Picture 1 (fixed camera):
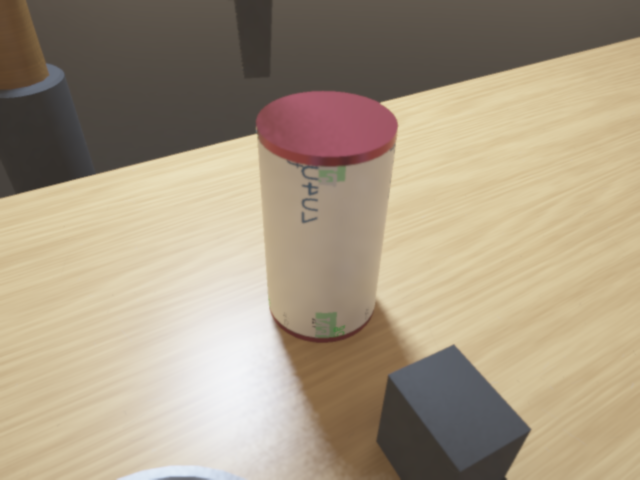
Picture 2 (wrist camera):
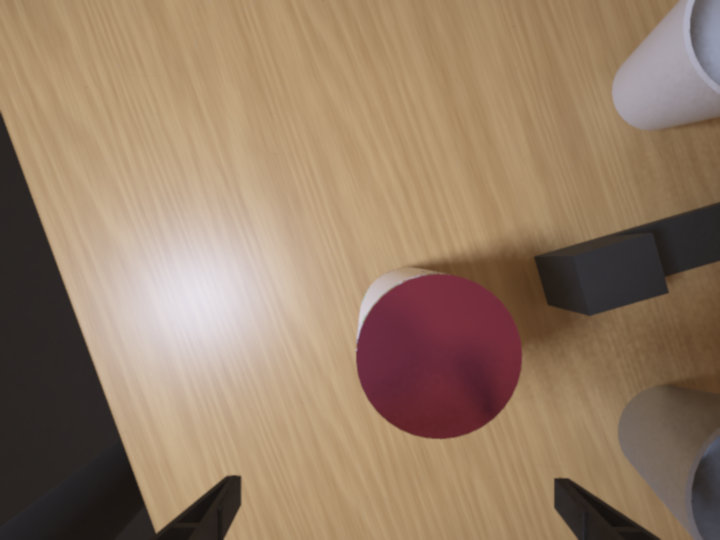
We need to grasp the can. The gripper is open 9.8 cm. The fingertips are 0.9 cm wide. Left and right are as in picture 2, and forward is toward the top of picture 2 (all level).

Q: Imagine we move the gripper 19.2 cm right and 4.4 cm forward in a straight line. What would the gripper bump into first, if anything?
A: Nothing
